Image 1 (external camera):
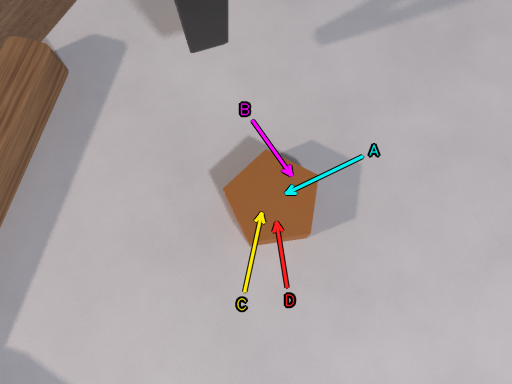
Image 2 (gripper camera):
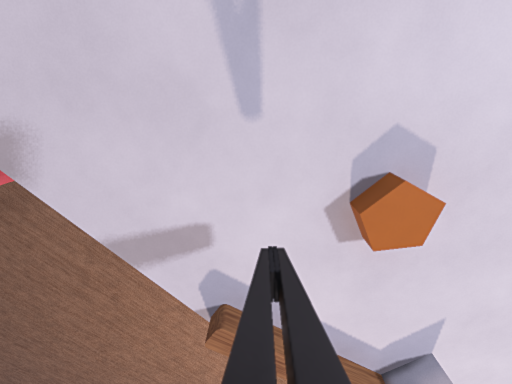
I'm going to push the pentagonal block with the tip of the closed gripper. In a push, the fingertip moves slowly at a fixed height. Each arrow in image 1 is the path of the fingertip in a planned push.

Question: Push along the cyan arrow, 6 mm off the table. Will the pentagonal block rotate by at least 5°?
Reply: No

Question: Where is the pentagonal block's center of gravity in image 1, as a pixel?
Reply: (272, 200)
